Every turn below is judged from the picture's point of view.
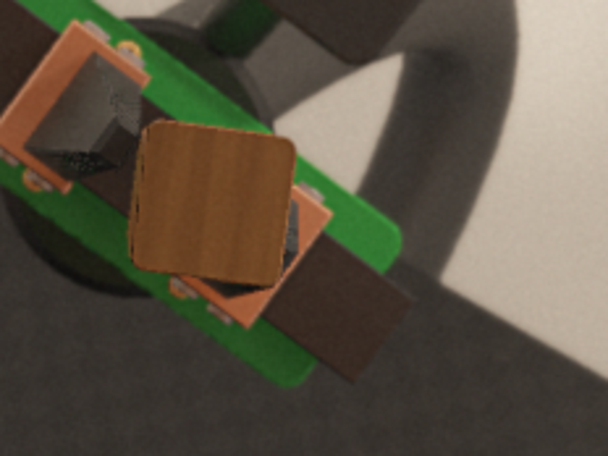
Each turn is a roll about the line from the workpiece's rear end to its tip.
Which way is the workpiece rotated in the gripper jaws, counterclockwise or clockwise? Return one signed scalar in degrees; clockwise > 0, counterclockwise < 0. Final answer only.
-29.1

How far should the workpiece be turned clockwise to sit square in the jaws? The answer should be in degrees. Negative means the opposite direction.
29.1
